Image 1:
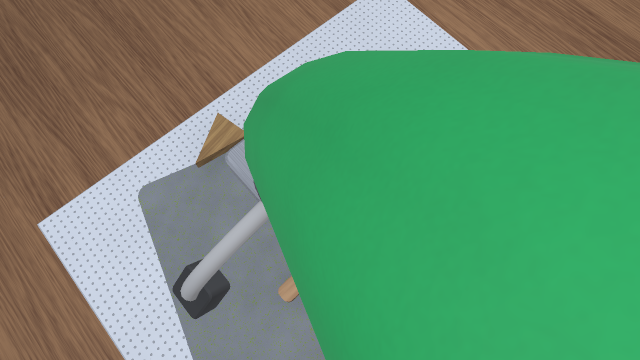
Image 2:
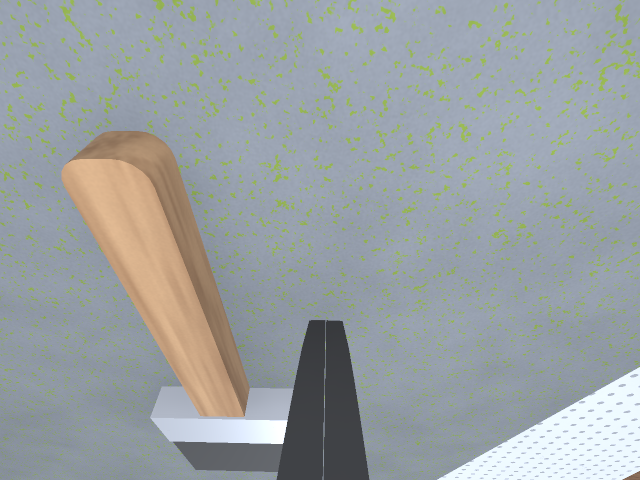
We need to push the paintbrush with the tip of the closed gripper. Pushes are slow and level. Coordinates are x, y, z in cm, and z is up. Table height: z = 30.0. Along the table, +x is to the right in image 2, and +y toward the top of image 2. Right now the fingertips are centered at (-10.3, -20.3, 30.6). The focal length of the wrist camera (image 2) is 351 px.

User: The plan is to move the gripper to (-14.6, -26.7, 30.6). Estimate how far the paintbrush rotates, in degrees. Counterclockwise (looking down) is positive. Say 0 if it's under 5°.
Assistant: 0

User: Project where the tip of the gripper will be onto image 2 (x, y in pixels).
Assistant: (223, 411)

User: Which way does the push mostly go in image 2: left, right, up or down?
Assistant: left
